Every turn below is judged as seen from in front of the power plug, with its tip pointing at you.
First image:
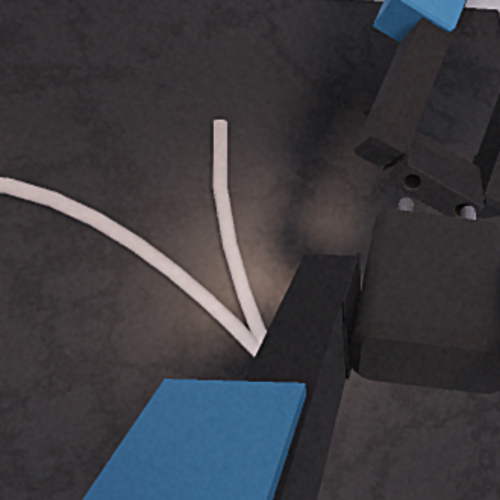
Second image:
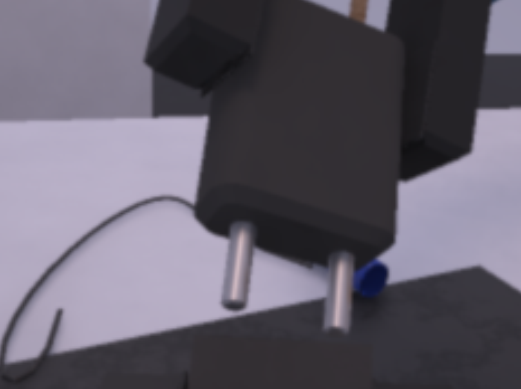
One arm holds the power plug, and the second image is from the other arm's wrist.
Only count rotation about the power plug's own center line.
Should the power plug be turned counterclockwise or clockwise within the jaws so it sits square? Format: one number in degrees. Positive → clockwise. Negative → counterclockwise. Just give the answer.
7
